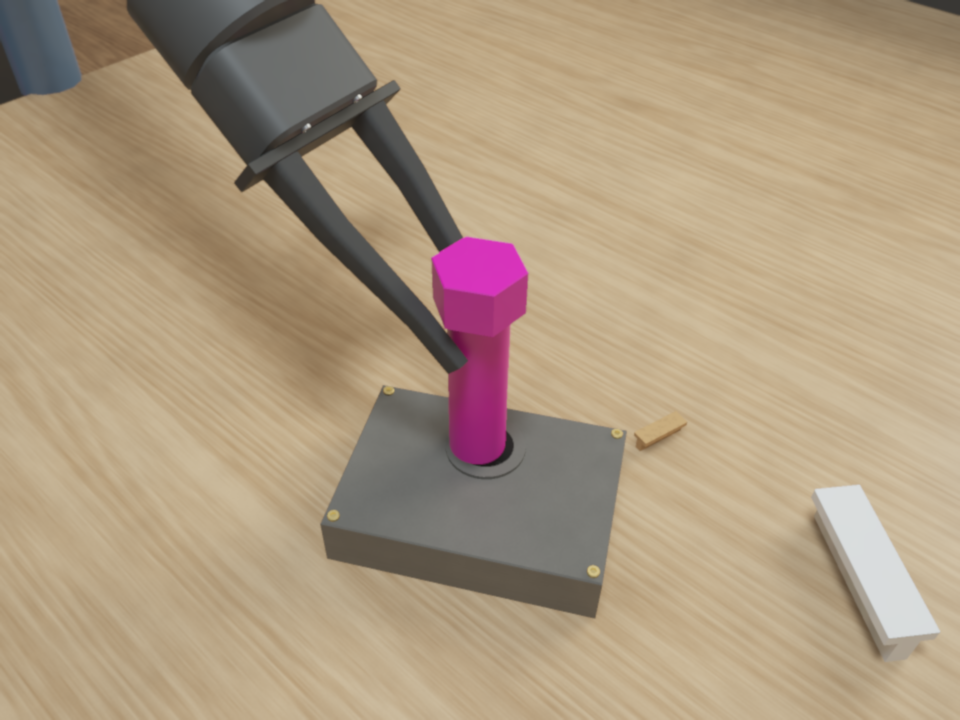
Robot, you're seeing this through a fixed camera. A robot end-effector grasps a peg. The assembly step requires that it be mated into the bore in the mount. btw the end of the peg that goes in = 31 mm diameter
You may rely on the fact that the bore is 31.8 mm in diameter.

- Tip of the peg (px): (477, 442)
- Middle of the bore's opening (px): (485, 444)
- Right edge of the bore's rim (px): (514, 445)
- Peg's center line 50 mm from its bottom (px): (478, 379)
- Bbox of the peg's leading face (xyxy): [449, 421, 504, 464]
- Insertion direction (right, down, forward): [-0.01, 0.72, 0.70]
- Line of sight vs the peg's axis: 40 deg
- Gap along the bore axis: 3.3 mm
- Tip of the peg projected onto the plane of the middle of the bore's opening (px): (477, 446)
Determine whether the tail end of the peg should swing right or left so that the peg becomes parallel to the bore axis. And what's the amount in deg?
0 deg
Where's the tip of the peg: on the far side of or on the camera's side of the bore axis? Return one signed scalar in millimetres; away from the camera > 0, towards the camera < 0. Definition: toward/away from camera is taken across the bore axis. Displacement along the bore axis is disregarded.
-1.1
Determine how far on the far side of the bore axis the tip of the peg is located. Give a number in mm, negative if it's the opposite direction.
-1.1
